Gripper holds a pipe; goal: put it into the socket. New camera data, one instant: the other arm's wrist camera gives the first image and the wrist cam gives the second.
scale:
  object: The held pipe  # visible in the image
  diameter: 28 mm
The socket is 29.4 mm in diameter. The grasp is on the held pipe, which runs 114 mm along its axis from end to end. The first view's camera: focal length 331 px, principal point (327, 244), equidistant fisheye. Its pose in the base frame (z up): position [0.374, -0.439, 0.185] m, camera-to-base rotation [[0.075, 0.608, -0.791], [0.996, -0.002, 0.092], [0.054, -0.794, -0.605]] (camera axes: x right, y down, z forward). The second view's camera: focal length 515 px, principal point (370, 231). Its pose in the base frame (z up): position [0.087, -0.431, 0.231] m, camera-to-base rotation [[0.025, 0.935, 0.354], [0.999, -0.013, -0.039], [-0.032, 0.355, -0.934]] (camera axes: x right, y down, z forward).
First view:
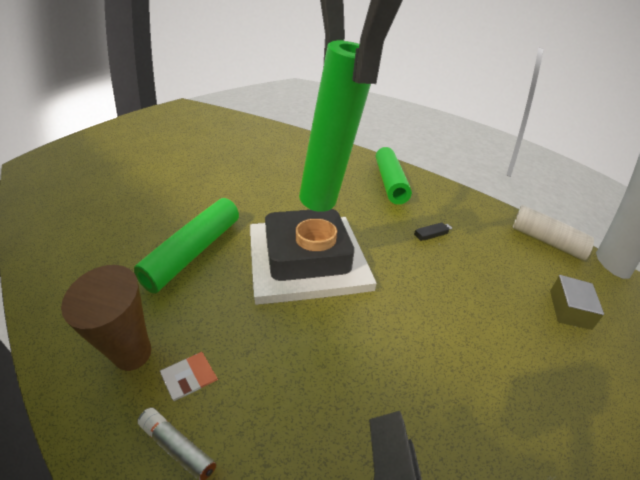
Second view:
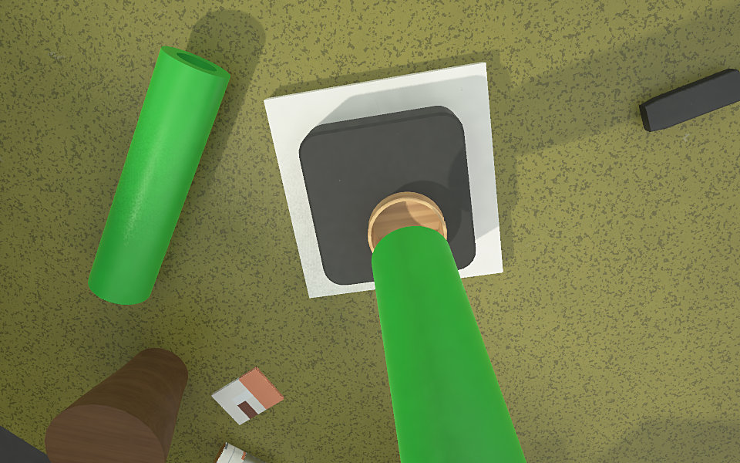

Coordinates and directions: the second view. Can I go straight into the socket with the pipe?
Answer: Not yet. Tilt the pipe's back end 5.1° left and 15.5° towards the camera, pivoting on its tip. Shift the pipe 0.6 mm left and 2.1 mm away from the camera. Then push it straight in.
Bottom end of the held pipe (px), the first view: (318, 197)
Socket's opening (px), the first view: (316, 229)
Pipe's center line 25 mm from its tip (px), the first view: (324, 171)
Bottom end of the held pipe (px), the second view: (411, 258)
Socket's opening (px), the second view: (407, 236)
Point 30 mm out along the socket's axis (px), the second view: (410, 267)
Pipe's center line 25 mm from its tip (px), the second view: (423, 308)
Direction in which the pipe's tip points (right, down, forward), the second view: [-0.09, -0.58, 0.81]
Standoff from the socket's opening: 27.3 mm
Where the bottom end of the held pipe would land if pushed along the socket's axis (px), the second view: (408, 231)
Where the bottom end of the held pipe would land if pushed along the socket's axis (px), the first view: (316, 228)
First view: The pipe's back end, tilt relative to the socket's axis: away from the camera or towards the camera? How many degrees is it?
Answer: 14.5° towards
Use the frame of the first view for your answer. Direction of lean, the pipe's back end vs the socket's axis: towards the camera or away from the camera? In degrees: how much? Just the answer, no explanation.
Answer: 14.5° towards
